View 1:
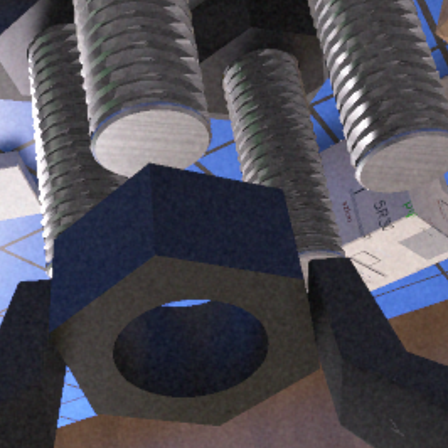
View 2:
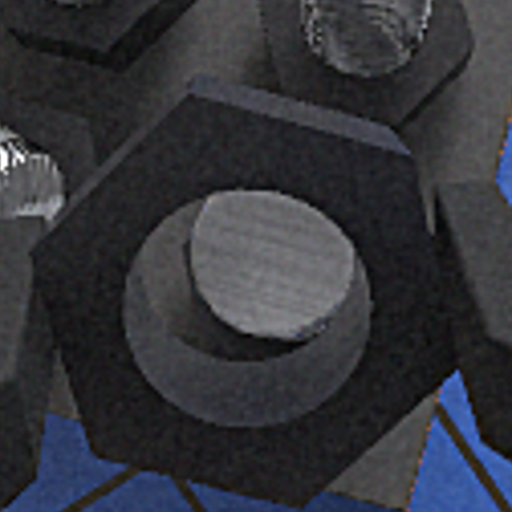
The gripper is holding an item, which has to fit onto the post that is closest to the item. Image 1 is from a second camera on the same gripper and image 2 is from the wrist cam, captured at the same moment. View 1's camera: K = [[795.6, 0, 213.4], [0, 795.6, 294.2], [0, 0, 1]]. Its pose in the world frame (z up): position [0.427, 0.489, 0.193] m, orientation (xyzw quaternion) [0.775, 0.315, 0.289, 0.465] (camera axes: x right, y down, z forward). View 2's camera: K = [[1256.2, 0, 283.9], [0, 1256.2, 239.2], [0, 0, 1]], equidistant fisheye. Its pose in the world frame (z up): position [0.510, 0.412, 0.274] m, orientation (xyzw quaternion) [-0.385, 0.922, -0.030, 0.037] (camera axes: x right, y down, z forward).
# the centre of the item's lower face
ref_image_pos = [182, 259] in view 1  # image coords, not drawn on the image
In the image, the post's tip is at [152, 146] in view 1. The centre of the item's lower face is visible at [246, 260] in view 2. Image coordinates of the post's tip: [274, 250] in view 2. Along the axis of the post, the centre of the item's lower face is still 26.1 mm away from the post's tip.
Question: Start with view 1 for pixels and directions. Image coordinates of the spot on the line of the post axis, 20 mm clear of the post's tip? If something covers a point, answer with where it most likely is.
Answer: [166, 238]

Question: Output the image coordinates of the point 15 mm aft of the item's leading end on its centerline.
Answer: [188, 325]

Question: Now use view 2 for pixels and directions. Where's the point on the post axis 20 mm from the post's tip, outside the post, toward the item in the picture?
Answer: [266, 238]

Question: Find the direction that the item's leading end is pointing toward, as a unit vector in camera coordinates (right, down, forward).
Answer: [-0.03, -0.23, 0.97]

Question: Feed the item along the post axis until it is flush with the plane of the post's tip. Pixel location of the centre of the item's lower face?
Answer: [260, 273]

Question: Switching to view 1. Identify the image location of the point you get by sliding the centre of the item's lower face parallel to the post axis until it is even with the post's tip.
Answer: [162, 135]

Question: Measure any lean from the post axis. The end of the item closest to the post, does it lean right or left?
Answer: It leans right.

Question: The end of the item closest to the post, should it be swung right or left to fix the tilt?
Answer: It should be swung left.

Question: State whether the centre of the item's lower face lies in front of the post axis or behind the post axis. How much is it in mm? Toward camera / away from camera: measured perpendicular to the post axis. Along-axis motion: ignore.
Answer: 3 mm in front

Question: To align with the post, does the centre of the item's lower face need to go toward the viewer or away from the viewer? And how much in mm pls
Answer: 3 mm away

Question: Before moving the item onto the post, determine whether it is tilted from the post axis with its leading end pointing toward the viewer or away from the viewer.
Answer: away

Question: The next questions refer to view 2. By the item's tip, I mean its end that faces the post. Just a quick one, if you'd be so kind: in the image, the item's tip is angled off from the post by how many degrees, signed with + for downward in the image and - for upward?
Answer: -18.0°

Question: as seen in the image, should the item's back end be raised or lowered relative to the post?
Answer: it should be raised.
